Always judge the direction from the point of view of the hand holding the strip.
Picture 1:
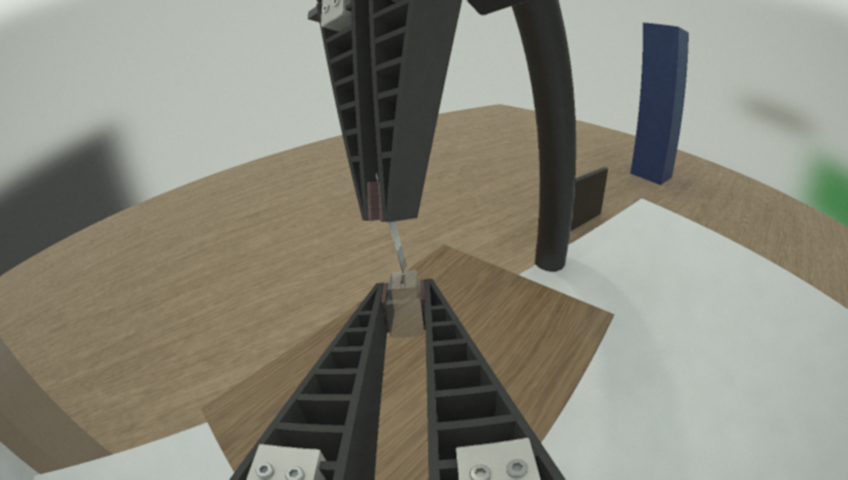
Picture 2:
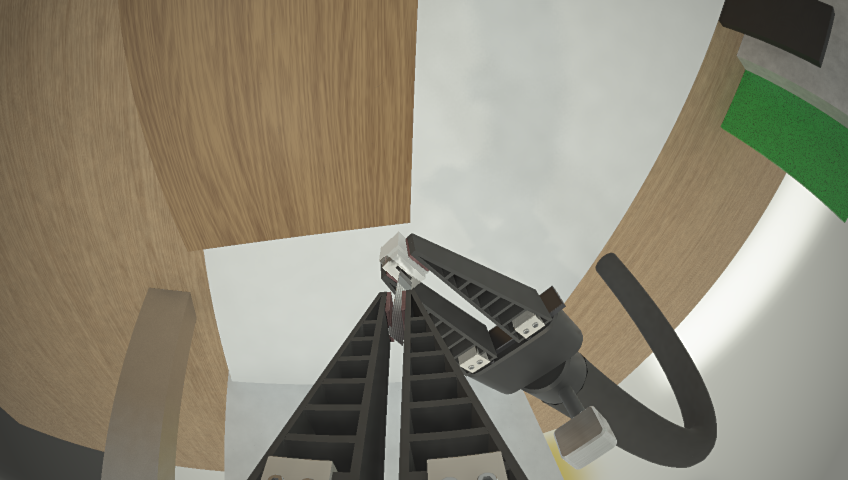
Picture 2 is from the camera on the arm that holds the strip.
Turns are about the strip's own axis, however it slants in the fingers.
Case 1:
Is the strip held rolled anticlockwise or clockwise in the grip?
Anticlockwise
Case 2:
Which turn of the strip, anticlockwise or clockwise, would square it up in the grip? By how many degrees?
32° clockwise
